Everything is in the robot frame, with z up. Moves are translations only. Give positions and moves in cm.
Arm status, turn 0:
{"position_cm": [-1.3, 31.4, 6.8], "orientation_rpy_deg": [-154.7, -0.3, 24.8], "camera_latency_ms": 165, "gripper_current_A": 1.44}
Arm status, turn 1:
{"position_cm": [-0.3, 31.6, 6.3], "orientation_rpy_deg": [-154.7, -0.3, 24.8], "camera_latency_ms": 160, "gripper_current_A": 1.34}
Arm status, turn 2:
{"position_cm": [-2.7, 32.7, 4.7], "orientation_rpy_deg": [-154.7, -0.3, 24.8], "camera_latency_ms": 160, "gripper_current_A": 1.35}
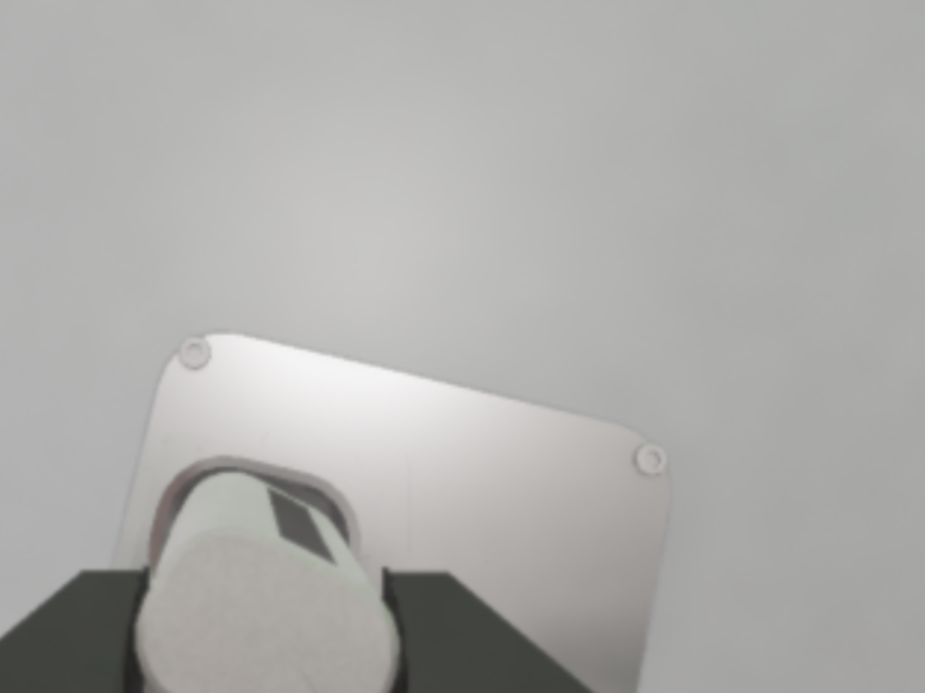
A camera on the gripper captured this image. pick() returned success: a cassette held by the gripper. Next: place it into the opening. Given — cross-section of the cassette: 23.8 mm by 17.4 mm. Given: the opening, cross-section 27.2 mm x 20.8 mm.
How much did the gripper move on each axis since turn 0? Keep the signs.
[-1.4, 1.3, -2.1]
